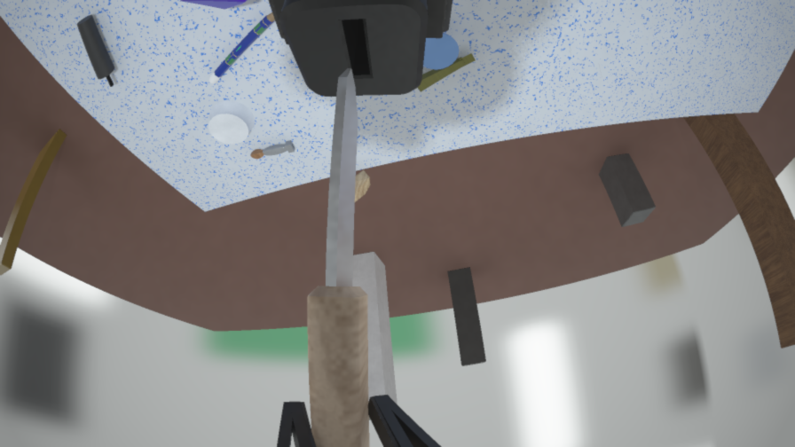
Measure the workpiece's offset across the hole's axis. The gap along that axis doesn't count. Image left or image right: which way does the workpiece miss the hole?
Image left
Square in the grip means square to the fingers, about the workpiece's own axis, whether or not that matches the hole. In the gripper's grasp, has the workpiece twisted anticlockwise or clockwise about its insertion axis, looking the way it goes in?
Anticlockwise
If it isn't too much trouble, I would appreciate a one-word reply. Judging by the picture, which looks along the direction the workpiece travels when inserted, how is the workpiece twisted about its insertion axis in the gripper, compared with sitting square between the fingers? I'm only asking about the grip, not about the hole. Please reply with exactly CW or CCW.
CCW
